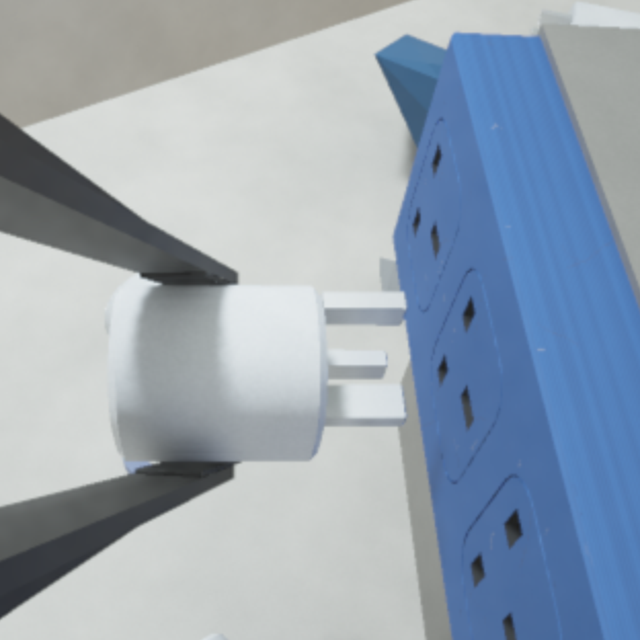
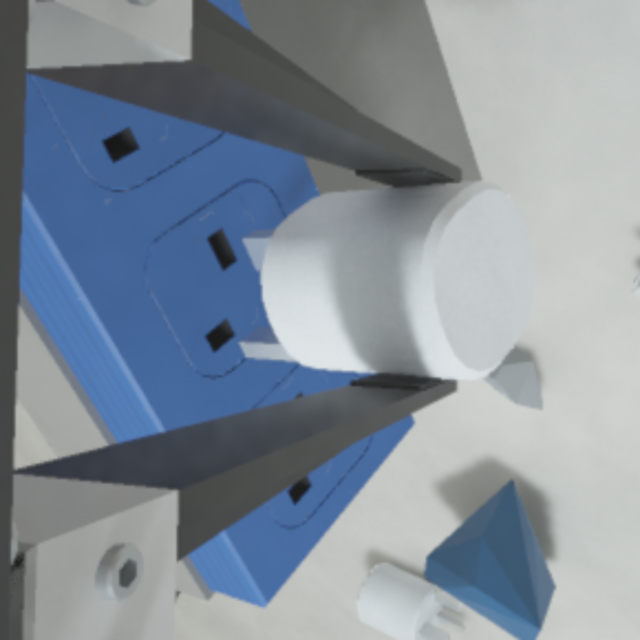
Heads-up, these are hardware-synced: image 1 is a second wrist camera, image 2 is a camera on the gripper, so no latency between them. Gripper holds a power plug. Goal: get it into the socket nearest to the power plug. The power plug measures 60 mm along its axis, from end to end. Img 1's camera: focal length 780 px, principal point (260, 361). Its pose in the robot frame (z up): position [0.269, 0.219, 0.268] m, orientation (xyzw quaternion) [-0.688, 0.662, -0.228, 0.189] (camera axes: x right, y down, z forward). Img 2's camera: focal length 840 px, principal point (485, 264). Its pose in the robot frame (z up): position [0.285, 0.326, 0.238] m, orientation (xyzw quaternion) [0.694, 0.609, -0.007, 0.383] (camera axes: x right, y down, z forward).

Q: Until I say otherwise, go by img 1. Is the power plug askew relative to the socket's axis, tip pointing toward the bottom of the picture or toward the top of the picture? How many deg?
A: up, 1.1°
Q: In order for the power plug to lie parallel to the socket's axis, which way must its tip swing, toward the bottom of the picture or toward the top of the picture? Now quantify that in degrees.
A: down, 1.1°
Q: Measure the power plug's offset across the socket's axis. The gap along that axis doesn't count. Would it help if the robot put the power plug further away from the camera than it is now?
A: Yes
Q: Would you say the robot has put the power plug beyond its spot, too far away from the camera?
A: No
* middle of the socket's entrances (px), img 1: (461, 378)
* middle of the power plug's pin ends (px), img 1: (399, 375)
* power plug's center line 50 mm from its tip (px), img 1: (166, 374)
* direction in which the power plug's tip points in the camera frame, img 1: [1.00, 0.00, 0.05]
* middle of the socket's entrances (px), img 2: (235, 276)
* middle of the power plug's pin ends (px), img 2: (266, 279)
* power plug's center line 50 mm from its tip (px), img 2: (446, 279)
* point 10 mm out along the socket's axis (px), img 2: (264, 277)
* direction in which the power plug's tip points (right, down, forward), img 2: [-0.84, 0.01, 0.54]
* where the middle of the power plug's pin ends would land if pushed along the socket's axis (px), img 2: (223, 278)
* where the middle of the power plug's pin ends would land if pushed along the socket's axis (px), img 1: (466, 376)
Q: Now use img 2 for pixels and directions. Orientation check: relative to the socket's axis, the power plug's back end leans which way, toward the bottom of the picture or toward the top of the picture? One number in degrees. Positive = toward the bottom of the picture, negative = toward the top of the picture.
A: -1.1
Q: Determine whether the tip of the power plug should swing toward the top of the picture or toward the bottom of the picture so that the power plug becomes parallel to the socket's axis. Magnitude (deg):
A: up, 1.1°
